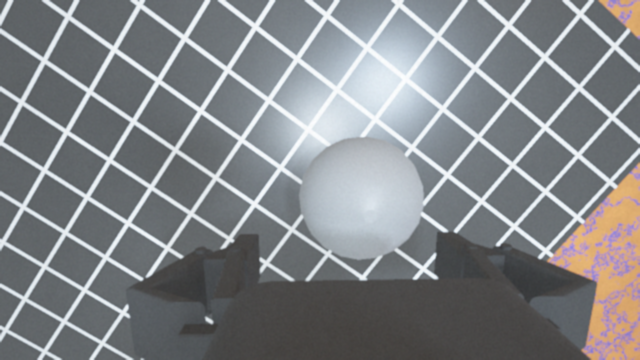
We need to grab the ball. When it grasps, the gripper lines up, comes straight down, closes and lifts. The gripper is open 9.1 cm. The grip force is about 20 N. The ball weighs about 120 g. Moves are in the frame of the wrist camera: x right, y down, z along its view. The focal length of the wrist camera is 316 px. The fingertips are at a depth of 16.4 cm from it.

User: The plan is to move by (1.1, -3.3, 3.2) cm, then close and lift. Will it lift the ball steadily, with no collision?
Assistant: Yes.

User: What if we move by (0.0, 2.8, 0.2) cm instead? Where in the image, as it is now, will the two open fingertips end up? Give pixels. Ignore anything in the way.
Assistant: (260, 307) and (434, 305)

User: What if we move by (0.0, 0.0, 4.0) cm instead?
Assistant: (271, 240) and (412, 238)

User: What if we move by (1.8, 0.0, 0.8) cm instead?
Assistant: (296, 251) and (463, 249)
